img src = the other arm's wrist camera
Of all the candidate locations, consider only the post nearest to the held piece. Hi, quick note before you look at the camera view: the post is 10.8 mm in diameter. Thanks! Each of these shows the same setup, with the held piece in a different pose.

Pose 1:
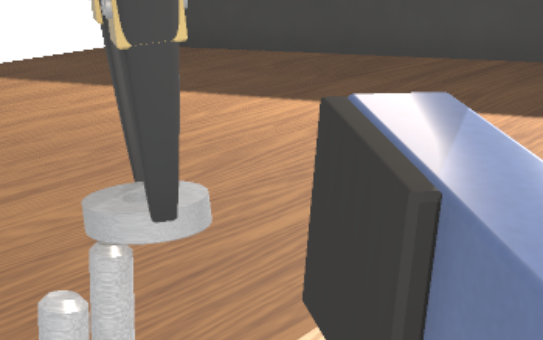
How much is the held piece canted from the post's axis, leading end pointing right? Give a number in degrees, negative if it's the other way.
6
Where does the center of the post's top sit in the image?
[110, 242]
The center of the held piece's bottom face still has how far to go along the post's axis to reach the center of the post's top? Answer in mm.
4.1 mm

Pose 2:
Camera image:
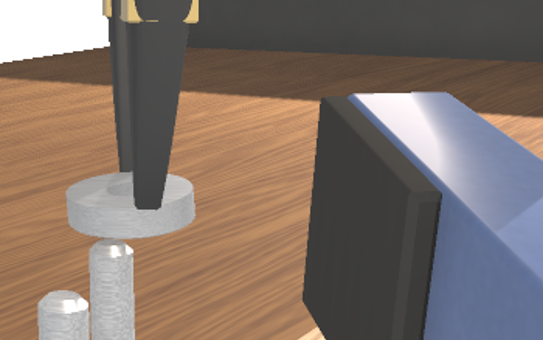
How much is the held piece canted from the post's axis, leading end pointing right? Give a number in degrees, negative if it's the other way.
3
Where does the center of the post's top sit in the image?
[110, 242]
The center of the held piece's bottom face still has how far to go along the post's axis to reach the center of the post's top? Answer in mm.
6.0 mm

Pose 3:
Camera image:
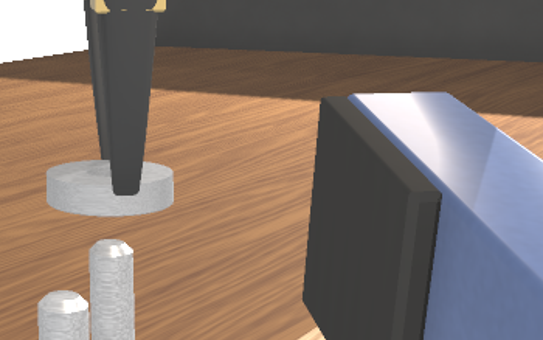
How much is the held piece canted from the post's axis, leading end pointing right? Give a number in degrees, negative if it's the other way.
0
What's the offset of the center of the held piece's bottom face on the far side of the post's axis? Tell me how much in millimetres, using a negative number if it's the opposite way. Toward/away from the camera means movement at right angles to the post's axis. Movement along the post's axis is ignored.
0.0
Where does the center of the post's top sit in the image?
[110, 242]
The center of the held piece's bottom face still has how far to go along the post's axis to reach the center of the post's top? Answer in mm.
10.4 mm

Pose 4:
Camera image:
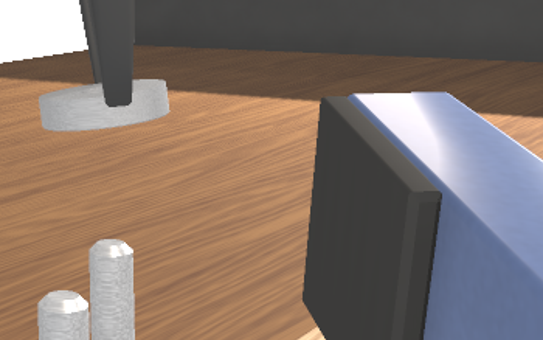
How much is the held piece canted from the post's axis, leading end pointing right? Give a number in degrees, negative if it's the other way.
6
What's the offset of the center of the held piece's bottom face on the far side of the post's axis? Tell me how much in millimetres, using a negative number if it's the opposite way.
-1.6
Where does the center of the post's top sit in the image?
[110, 242]
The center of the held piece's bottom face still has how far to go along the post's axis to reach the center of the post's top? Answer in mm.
31.1 mm
